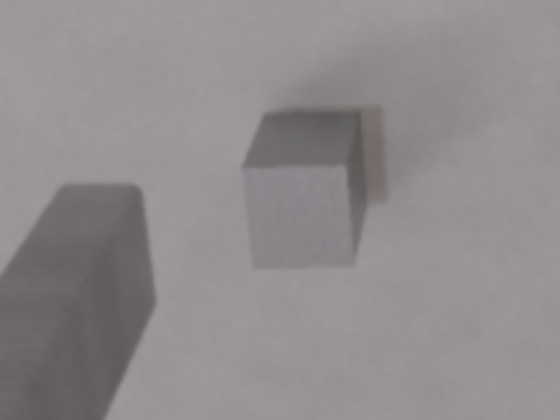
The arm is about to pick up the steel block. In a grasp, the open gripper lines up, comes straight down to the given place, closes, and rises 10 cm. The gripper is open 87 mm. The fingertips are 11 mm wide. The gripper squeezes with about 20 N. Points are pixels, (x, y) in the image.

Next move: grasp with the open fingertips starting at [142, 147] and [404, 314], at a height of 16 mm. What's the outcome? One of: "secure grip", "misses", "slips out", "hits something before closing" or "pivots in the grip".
slips out
